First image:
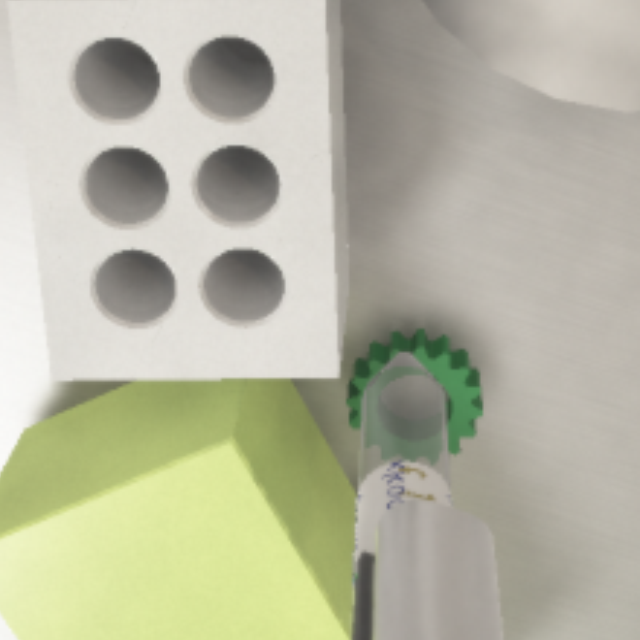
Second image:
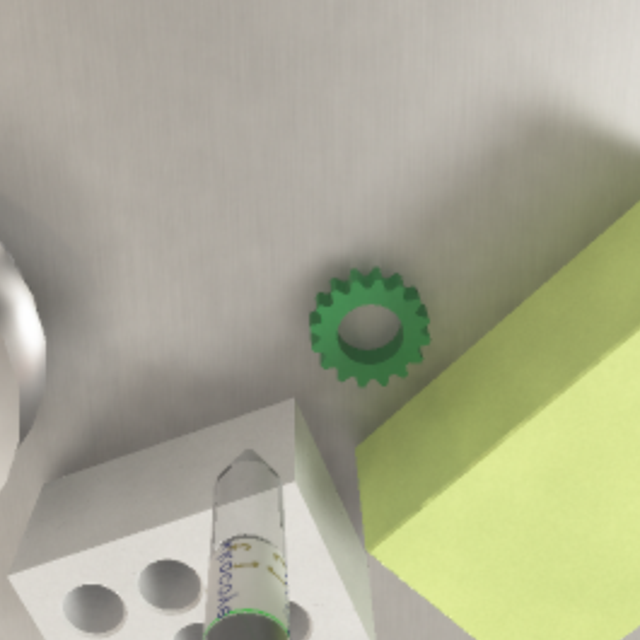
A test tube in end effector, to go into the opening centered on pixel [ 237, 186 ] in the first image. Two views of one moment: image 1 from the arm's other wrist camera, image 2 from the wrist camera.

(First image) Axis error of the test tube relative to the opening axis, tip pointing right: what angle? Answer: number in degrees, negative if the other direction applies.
-1

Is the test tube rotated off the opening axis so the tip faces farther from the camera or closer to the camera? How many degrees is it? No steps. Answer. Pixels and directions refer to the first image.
closer, 2 deg

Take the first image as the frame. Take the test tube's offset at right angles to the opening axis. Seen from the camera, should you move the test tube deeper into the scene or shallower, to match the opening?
Shallower

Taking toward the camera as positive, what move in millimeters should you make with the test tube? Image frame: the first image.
24.6 mm

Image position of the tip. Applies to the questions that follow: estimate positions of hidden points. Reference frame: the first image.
(403, 359)

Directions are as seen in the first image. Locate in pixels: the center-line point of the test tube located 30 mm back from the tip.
(404, 479)

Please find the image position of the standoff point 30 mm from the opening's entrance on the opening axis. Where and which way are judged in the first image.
(206, 270)

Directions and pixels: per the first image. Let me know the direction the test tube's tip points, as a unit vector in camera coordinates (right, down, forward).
[0.00, -0.32, 0.95]

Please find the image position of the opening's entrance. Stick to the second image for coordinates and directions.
(168, 587)

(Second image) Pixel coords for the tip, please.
(249, 456)

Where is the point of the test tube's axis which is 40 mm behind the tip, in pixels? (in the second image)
(247, 593)

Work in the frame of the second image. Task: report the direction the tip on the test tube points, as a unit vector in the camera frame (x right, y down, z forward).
[0.00, -0.32, 0.95]

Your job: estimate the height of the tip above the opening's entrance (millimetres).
3.5 mm

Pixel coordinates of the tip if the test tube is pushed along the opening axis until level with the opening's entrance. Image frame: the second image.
(249, 446)

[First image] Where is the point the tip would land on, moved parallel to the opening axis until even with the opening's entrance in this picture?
(404, 348)
